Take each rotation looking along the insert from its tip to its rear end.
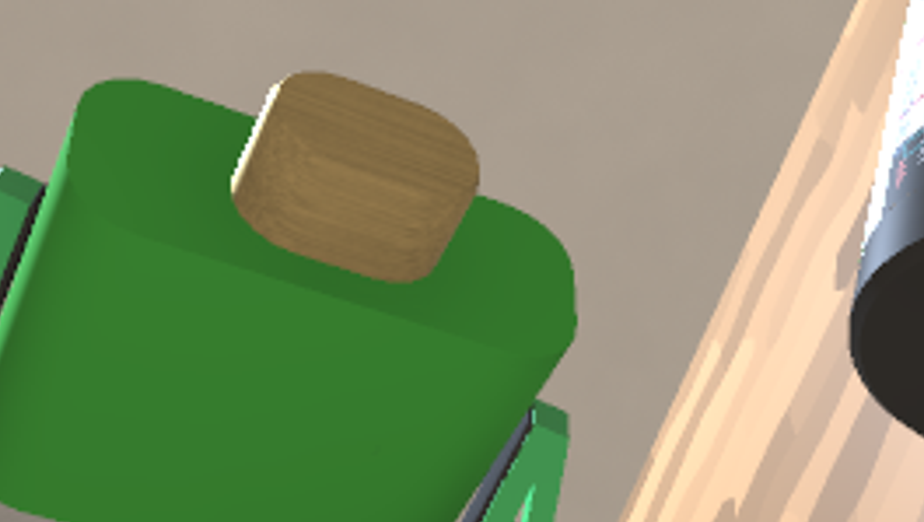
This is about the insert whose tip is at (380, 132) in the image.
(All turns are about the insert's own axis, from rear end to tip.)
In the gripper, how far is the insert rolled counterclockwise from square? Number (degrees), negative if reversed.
9.7
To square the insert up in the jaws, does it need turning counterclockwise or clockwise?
Clockwise
